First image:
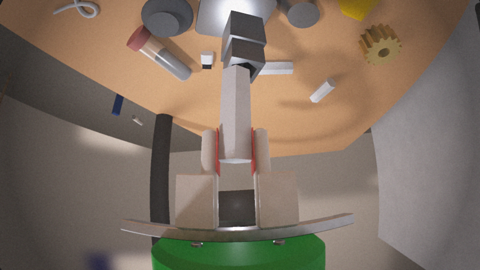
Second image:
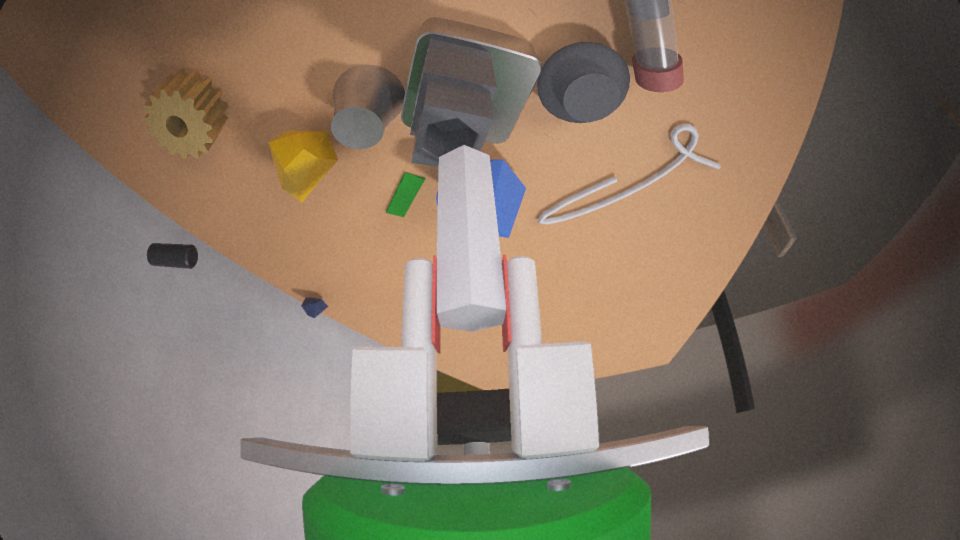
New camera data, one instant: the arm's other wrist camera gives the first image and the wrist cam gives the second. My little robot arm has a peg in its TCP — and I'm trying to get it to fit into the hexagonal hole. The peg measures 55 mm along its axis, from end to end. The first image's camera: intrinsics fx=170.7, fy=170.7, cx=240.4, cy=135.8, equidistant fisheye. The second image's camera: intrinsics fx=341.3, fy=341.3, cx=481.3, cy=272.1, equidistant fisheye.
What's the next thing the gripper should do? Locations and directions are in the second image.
Turn the peg 16 deg clockwise, as seen from its rear end. Move the peg 0.0050 m left and 0.0057 m toward the camera. Then push it straight in.
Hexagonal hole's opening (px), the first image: (242, 71)
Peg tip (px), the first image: (235, 74)
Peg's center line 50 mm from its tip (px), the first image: (235, 151)
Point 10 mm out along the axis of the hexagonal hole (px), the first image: (243, 83)
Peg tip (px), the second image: (464, 166)
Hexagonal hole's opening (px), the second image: (449, 141)
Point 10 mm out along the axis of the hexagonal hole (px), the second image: (449, 160)
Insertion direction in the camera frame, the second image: [-0.05, -0.87, 0.49]
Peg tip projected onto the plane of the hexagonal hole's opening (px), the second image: (464, 153)
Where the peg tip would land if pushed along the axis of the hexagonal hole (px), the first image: (235, 66)
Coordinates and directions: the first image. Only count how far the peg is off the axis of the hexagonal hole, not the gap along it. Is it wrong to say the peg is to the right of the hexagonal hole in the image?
Yes
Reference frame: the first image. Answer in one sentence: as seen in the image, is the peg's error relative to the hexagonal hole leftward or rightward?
Its error is leftward.
